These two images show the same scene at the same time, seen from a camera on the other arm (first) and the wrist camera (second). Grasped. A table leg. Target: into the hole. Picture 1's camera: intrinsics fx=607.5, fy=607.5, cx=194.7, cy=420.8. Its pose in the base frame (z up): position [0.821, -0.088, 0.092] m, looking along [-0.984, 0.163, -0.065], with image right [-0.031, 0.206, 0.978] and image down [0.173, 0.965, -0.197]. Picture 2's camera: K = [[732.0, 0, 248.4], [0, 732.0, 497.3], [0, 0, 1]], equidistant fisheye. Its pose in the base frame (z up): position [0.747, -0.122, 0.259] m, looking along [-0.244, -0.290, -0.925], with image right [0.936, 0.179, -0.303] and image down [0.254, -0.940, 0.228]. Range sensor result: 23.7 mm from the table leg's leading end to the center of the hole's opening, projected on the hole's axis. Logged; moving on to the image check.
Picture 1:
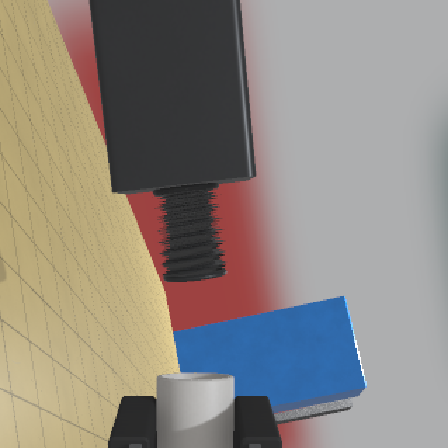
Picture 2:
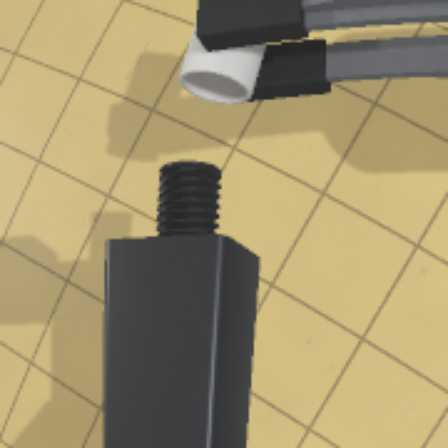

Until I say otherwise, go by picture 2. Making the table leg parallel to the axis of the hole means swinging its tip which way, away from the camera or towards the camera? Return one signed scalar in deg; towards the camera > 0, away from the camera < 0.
-1

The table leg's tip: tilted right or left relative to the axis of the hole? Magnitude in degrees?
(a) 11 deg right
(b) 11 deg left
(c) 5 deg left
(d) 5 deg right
b

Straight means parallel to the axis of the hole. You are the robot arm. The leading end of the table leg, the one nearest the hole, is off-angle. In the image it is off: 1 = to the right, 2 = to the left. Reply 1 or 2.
2
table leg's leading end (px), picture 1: (195, 277)
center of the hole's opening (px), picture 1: (195, 376)
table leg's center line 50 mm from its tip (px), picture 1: (170, 39)
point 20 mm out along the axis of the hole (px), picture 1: (195, 293)
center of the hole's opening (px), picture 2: (214, 88)
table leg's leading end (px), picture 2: (190, 169)
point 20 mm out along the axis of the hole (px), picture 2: (194, 156)
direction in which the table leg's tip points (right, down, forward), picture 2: [0.05, -0.99, -0.15]
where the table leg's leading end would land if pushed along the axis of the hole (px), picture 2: (214, 88)
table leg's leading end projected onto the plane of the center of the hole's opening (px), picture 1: (195, 375)
